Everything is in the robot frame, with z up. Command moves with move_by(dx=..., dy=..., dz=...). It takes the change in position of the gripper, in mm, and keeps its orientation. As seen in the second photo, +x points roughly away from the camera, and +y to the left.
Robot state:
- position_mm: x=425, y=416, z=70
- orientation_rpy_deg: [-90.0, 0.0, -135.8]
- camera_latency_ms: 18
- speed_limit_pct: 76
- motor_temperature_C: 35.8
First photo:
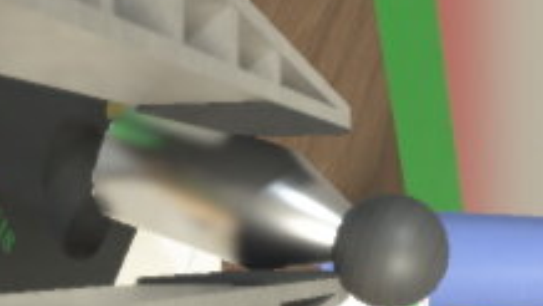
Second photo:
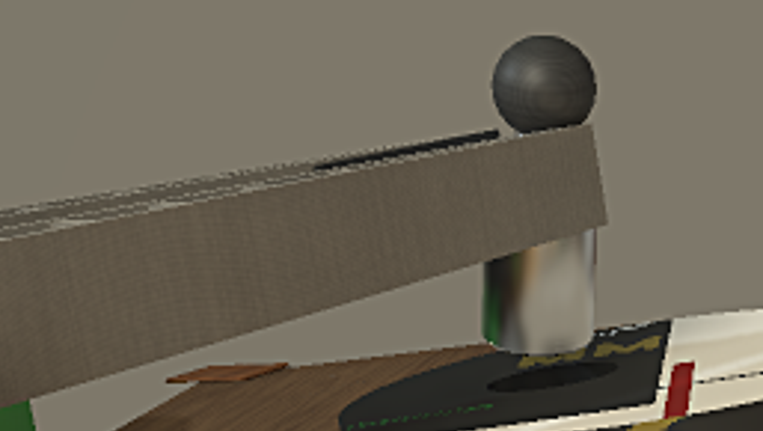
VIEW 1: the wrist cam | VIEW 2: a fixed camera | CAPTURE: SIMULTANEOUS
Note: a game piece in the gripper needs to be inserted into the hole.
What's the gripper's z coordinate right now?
70 mm
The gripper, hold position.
move_by(dx=0, dy=0, dz=0)
